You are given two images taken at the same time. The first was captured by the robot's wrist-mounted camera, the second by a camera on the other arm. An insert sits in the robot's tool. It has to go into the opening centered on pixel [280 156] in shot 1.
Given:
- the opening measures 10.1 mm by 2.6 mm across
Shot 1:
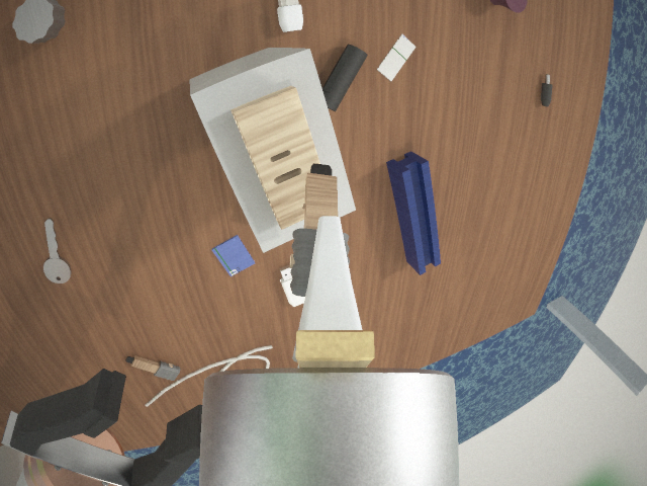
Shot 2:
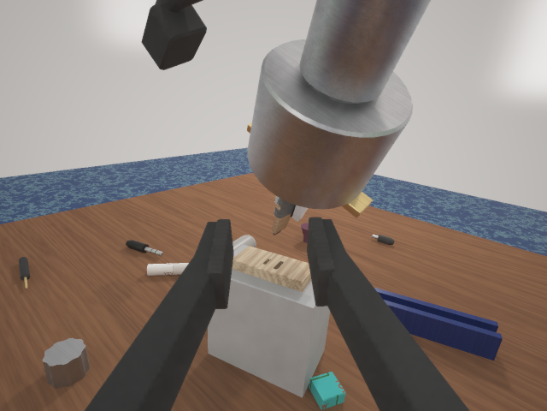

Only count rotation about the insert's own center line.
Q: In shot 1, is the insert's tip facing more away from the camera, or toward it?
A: away

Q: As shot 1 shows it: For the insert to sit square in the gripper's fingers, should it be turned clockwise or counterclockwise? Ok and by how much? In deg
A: counterclockwise, 11°

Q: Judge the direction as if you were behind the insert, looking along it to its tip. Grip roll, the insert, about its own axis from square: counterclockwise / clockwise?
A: clockwise
